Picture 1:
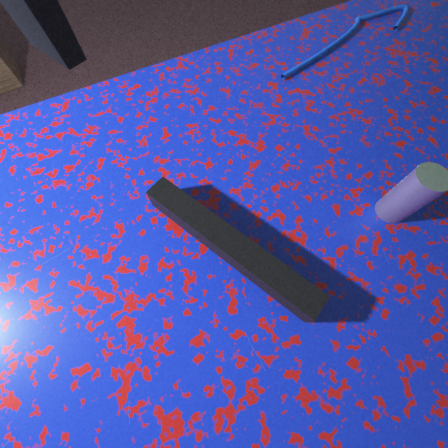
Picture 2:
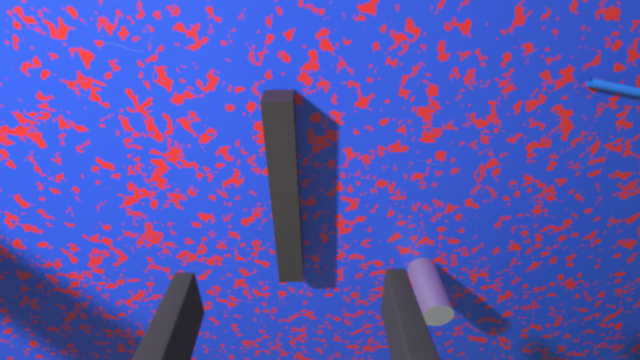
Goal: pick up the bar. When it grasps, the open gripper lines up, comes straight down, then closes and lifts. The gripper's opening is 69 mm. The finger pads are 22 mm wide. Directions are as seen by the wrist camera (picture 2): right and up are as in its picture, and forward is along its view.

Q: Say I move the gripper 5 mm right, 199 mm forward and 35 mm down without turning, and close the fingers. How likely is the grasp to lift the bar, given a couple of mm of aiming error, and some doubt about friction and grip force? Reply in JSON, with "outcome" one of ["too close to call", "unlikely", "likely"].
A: {"outcome": "likely"}
